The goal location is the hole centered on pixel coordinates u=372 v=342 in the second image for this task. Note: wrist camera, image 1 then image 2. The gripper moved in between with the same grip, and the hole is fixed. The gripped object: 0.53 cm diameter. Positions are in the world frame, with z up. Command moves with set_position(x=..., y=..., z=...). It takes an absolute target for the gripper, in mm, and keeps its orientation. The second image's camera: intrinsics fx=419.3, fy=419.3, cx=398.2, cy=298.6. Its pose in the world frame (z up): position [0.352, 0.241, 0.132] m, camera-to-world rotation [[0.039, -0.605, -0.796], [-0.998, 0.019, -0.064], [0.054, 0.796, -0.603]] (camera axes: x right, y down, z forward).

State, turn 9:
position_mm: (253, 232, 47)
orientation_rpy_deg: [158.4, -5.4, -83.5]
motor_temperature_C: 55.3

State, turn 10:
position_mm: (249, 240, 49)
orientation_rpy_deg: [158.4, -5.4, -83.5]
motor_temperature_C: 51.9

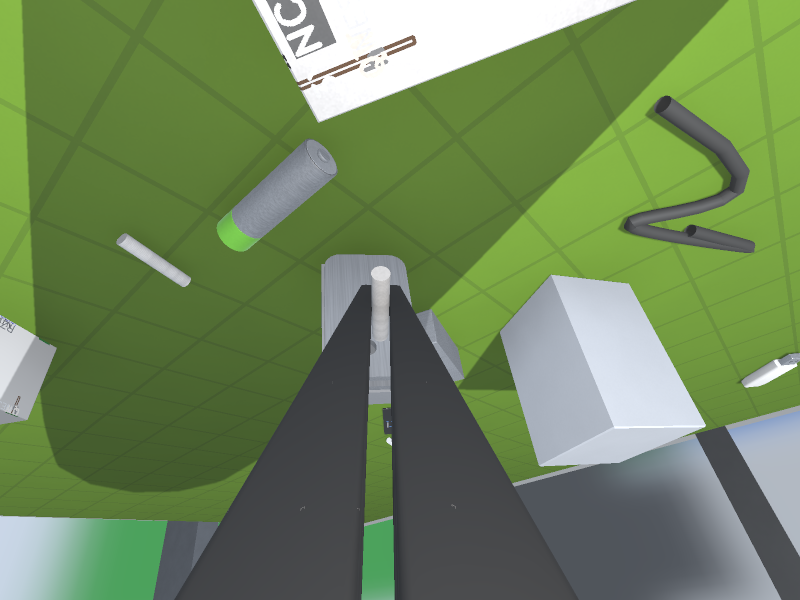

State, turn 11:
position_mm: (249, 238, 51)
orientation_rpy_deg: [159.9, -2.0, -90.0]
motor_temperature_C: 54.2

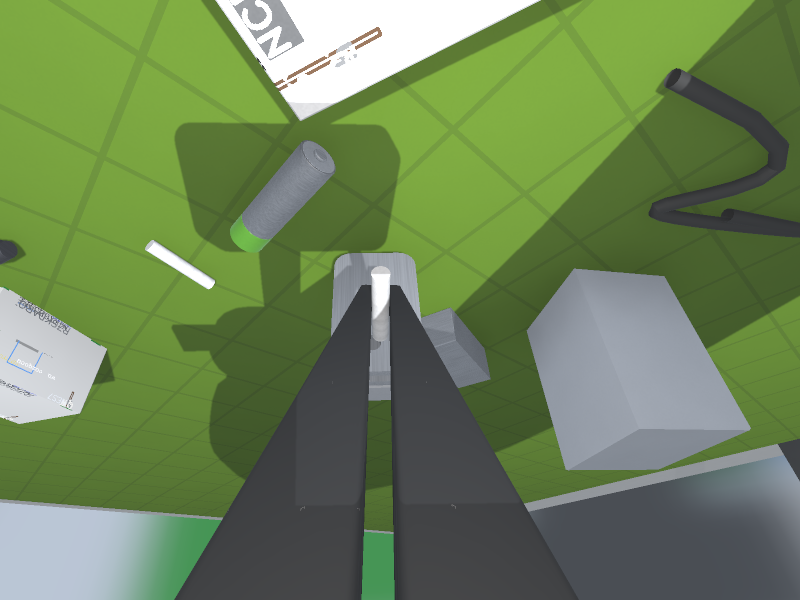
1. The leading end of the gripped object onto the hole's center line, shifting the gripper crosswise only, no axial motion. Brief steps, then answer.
Now at (249, 238, 51)
Move by (0, 3, -7)
x: 249 + 0 = 249
y: 238 + 3 = 241
z: 51 - 7 = 44
Final answer: set_position(x=249, y=241, z=44)
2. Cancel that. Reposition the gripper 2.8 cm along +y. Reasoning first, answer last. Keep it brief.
Now at (249, 238, 51)
Move by (0, 28, 0)
x: 249 + 0 = 249
y: 238 + 28 = 266
z: 51 + 0 = 51
Final answer: set_position(x=249, y=266, z=51)
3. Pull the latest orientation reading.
[159.9, -2.0, -90.0]
